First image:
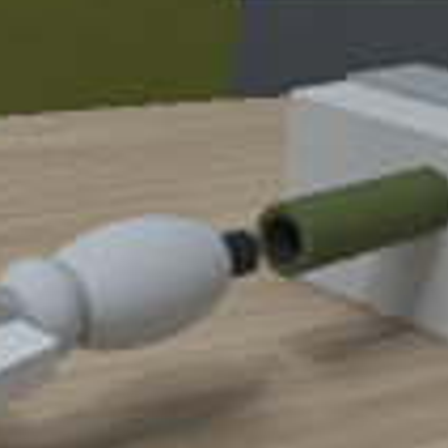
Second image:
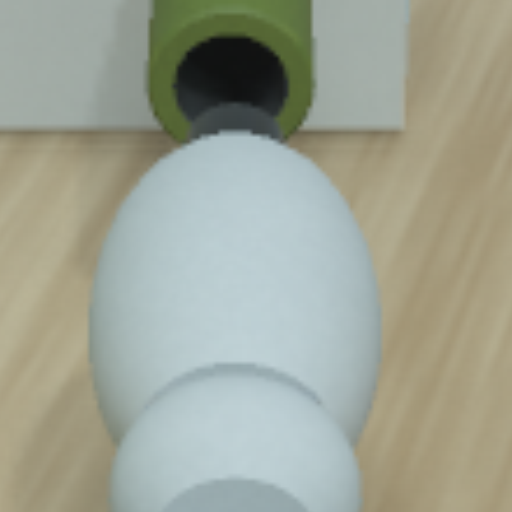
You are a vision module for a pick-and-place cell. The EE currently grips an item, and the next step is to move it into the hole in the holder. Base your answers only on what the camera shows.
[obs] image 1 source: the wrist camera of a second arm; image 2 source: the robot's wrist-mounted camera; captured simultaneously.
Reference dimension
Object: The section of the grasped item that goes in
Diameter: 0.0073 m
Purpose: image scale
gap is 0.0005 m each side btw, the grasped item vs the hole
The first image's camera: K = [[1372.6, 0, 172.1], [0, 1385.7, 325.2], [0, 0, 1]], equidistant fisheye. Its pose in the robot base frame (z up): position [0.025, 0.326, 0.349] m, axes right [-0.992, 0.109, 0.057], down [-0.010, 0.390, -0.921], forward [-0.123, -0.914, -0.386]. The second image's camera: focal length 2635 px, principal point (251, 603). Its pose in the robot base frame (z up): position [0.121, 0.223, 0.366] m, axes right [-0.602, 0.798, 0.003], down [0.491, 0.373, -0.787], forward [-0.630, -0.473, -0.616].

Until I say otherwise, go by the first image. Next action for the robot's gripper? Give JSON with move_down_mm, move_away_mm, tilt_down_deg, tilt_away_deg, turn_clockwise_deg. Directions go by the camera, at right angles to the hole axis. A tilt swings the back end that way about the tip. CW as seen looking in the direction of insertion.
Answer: {"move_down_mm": -0.2, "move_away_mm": 0.3, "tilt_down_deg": 0, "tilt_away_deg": 0, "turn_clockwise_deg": 0}
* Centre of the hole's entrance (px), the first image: (282, 240)
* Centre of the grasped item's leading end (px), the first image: (245, 251)
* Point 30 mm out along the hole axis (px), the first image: (149, 277)
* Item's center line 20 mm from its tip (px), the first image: (154, 277)
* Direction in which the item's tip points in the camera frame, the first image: [0.72, -0.23, 0.65]
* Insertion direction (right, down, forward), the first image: [0.72, -0.23, 0.65]
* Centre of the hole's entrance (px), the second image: (230, 86)
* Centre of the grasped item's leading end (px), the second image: (235, 147)
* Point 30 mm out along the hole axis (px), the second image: (230, 299)
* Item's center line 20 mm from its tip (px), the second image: (235, 294)
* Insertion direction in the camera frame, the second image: [0.00, -0.62, 0.79]
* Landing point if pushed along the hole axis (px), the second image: (235, 86)
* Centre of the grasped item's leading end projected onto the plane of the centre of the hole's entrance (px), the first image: (283, 240)
